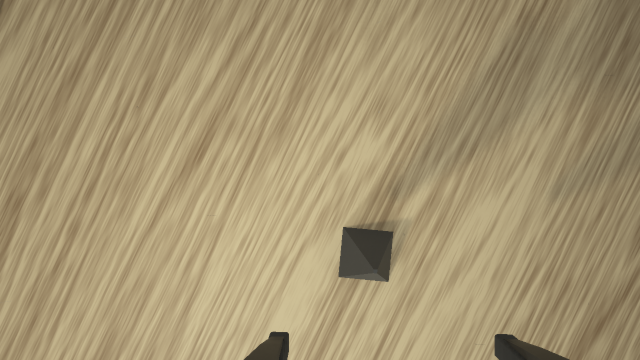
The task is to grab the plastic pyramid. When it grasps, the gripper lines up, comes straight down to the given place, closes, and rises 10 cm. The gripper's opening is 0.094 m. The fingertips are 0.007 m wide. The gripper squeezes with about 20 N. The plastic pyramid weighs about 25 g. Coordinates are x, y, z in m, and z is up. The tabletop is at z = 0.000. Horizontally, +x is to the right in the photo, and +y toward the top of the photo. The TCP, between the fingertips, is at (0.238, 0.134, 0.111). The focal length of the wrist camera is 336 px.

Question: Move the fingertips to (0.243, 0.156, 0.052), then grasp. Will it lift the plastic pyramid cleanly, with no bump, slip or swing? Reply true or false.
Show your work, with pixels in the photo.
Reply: Open fingertips: (306, 262) and (454, 264)
Their height above the table: 0.052 m
Way in: clear.
Between the pads: nothing. They close 0.005 m short of it.
Answer: false
